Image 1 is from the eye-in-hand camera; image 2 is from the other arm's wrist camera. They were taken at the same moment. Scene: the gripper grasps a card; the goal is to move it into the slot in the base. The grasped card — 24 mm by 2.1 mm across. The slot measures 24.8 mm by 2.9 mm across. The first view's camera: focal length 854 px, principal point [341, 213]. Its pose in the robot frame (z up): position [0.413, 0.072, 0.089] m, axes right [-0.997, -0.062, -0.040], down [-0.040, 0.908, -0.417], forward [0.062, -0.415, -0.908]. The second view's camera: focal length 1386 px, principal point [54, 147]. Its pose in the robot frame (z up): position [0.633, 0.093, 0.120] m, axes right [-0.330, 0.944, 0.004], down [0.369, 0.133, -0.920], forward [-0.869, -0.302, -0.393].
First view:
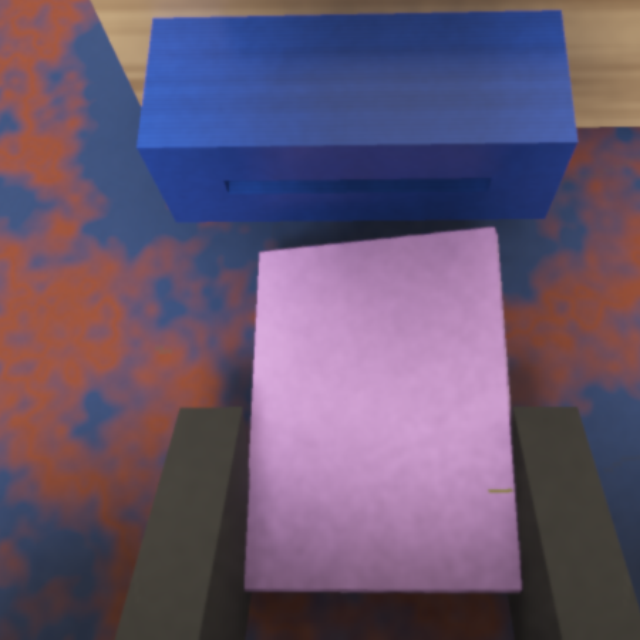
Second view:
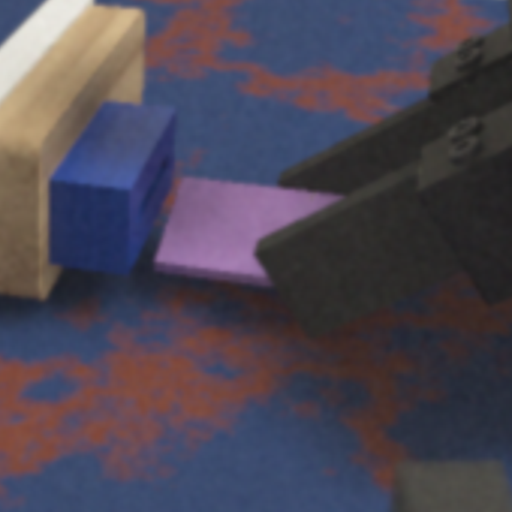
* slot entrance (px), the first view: [357, 186]
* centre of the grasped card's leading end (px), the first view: [375, 242]
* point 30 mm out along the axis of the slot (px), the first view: [357, 525]
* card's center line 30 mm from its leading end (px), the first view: [378, 566]
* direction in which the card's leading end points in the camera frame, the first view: [0.01, -0.91, 0.42]
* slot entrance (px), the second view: [153, 186]
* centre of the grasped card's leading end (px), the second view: [168, 222]
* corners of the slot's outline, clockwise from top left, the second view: [168, 152], [167, 167], [137, 223], [138, 208]
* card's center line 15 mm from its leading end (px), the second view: [252, 232]
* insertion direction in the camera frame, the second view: [-0.96, -0.11, 0.25]
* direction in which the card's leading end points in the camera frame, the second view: [-0.96, -0.11, 0.25]
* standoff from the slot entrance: 2.7 mm
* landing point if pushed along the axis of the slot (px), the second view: [154, 220]
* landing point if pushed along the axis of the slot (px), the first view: [375, 218]
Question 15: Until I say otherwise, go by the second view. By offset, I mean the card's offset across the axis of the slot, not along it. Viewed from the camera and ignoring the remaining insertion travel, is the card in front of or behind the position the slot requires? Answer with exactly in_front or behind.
behind
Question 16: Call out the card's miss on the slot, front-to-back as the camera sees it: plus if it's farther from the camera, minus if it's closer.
+4.7 mm
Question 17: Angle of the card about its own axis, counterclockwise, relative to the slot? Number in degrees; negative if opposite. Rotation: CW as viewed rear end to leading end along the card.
14.1
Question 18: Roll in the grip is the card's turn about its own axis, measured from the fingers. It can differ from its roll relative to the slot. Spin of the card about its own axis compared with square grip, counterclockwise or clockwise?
counterclockwise
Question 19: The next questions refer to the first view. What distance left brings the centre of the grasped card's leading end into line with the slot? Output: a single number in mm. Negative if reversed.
1.7
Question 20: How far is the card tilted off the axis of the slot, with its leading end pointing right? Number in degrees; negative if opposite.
0.0
